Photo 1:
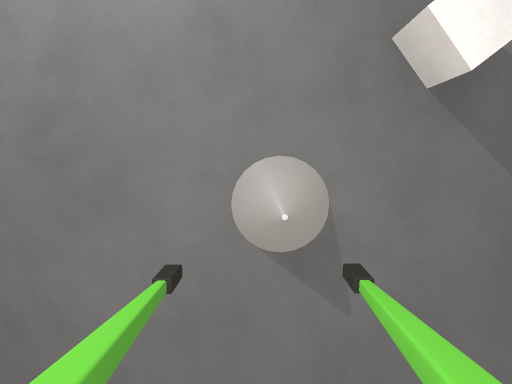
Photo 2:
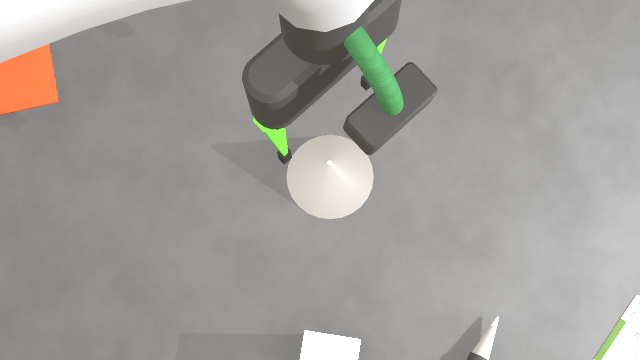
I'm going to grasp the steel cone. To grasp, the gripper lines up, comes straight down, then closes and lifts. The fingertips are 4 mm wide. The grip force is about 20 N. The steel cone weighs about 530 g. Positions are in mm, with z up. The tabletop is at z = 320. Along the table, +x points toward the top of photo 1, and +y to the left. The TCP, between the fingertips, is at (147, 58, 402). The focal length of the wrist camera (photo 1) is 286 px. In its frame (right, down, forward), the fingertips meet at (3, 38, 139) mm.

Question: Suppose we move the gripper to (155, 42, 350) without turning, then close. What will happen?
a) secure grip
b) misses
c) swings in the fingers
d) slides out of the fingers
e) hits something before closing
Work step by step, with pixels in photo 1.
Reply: Open fingertips: (227, 227) and (344, 226)
Their height above the table: 30 mm
Way in: clear.
The fingers overlap it by 7 mm from their tips.
They meet a corner or a slope.
That's too steep for friction to hold.
Answer: d

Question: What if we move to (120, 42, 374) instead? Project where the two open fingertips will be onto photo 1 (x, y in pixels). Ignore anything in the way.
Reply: (222, 294) and (353, 294)

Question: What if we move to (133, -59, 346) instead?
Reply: (375, 258) and (491, 258)

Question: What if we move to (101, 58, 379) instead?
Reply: (195, 328) and (328, 328)

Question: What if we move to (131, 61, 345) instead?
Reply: (201, 259) and (314, 259)

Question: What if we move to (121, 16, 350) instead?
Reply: (265, 277) and (380, 276)

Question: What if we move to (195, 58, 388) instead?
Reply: (187, 169) and (338, 168)
